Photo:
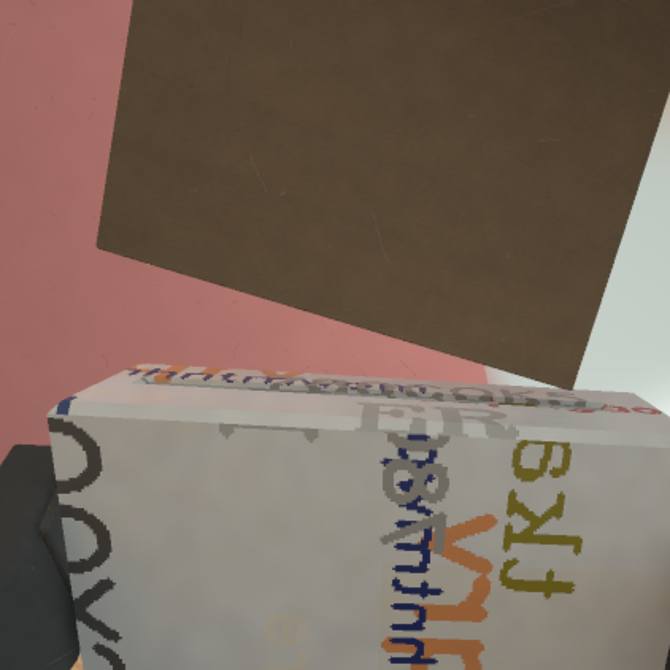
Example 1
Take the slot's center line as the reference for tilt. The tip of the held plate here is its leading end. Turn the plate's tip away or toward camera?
away

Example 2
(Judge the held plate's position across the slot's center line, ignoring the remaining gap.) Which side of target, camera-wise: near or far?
Near.

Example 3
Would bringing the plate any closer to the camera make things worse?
Yes

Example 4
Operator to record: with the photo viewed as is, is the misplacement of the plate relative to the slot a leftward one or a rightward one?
Leftward

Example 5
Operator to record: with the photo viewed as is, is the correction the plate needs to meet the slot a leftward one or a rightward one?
Rightward

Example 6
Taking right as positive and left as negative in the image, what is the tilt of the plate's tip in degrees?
-13°
